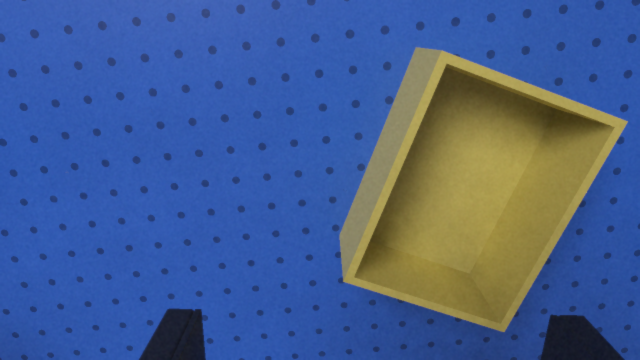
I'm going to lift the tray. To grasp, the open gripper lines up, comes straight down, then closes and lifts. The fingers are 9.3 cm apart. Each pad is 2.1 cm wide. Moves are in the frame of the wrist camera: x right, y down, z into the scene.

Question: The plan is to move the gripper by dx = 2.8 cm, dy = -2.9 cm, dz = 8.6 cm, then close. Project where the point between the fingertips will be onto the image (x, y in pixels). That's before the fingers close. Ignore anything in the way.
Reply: (409, 213)

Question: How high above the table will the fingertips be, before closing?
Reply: 4.5 cm

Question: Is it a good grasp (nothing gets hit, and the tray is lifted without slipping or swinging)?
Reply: Yes

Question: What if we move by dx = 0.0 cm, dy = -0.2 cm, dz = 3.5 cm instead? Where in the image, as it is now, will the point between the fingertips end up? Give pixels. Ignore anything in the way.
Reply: (361, 300)

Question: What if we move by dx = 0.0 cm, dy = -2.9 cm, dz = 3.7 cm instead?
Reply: (360, 224)

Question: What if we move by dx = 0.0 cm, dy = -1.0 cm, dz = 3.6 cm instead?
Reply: (361, 276)

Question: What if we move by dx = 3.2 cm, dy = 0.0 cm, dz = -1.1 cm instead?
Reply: (506, 359)

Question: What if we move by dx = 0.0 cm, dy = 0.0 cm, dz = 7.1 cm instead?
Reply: (353, 282)
